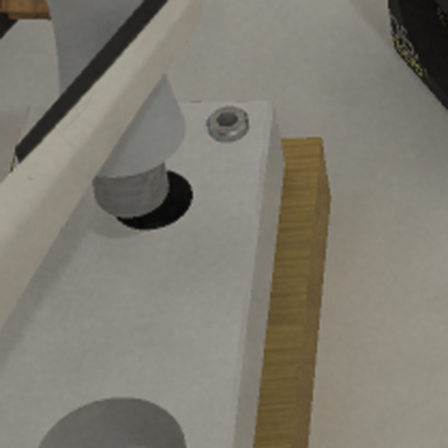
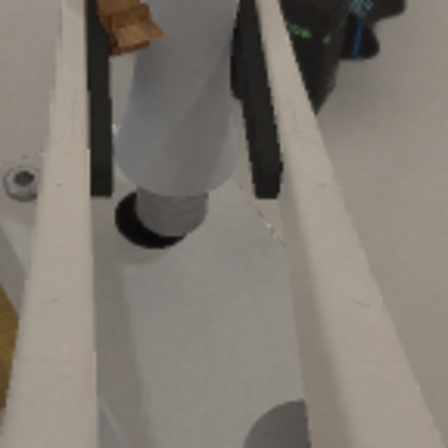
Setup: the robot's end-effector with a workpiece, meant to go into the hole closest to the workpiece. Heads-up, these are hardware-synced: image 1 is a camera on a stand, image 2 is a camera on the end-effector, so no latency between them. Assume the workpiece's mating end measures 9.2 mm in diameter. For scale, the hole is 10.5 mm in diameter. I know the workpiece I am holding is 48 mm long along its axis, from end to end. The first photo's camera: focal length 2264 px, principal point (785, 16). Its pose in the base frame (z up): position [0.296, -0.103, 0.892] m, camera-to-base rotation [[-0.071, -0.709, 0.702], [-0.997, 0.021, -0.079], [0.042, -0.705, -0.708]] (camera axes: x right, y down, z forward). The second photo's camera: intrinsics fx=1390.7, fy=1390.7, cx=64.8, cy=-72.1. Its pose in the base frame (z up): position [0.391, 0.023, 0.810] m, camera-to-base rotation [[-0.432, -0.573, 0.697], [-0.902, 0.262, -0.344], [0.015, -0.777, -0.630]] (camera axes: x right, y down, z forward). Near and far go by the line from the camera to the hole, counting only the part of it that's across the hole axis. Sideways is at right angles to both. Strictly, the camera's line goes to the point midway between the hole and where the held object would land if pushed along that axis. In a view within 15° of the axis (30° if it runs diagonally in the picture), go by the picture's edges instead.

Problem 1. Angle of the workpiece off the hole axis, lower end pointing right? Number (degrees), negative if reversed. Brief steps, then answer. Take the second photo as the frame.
Lower end at (170, 211)
30 mm back along its center line: (185, 32)
If it were straight, that would be at (186, 44)
The difference has a component of 2.5 px left
At about 8.58 px/mm, that's 2.5 / 8.58 = 0.3 mm
Its back end leans asin(0.3 / 30) = 1° that way, so its lower end points right
Answer: 1
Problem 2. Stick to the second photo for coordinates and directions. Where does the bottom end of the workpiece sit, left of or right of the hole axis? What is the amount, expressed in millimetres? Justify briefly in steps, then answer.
Lower end at (170, 211), hole at (152, 218)
Gap along the axis ≈ 7.7 mm
Pushed straight in, it lands at (167, 248)
Its miss has a component of 17.0 px right
Scale that way ≈ 7.44 px/mm
Offset = 17.0 / 7.44 = 2.3 mm
Answer: 2.3 mm right
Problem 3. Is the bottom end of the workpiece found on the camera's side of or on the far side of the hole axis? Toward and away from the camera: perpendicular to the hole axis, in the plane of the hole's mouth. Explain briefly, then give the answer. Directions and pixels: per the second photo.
The second photo: lower end at (170, 211), hole at (152, 218)
The first photo: lower end at (132, 192), hole at (152, 199)
Let g be the gap along the axis, d the offset away from the second photo's camera, and s the offset to the right in the second photo
s ≈ 2.3 mm
In the second photo it looks 1.1 mm out along the axis: 0.64 g + 0.77 d - 0.01 s = 1.1
In the first photo it looks -2.2 mm across the axis (right is positive): 0.76 d + 0.65 s = -2.2
Solving: g = 7.6 mm, d = -4.9 mm
Answer: camera's side
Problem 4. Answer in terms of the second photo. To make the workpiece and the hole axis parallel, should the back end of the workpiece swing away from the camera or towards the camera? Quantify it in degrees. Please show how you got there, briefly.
If it were straight, the workpiece would be seen about 40° from end-on
It's seen about 44° from end-on
Its back end leans 44 - 40 = 4° away from the camera, so its lower end points towards the camera
Answer: 4° towards
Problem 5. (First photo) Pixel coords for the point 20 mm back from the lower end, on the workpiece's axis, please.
(111, 78)
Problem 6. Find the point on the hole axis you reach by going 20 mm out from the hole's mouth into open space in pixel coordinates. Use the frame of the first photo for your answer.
(127, 96)
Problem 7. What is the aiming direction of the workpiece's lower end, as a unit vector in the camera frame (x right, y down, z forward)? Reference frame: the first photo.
[-0.07, 0.75, 0.66]
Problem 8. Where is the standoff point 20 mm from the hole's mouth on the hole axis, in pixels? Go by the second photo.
(161, 116)
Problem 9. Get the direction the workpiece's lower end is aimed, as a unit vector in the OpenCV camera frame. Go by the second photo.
[-0.01, 0.82, 0.57]
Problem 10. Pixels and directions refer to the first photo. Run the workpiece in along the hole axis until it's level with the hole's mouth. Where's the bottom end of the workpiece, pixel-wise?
(141, 230)
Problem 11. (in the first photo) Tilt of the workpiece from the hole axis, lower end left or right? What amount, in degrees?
3° left
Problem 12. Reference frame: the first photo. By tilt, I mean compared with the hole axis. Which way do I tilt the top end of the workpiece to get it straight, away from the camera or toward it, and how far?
Toward the camera, 3 degrees
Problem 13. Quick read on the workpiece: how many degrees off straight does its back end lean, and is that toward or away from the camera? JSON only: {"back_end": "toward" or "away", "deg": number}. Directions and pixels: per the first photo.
{"back_end": "away", "deg": 3}
